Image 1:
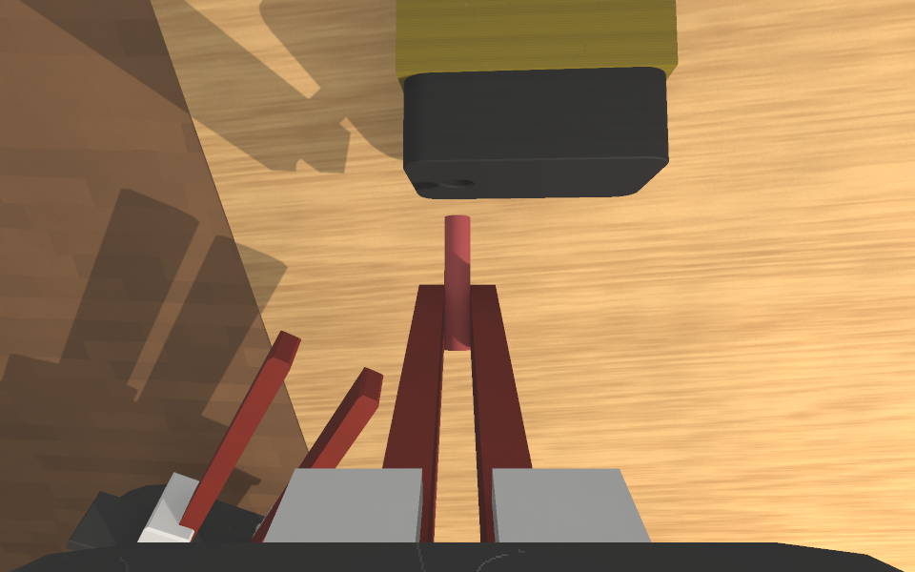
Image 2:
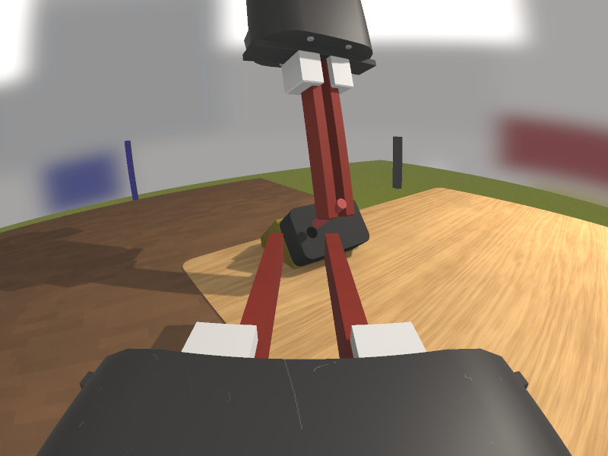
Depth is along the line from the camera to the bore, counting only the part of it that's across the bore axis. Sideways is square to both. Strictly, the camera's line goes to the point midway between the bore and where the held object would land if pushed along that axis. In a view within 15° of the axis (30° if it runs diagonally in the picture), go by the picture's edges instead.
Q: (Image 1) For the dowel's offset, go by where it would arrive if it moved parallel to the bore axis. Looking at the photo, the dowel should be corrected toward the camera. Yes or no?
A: No

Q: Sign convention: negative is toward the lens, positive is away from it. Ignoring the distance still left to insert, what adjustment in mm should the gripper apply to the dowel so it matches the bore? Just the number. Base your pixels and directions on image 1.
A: 3.6
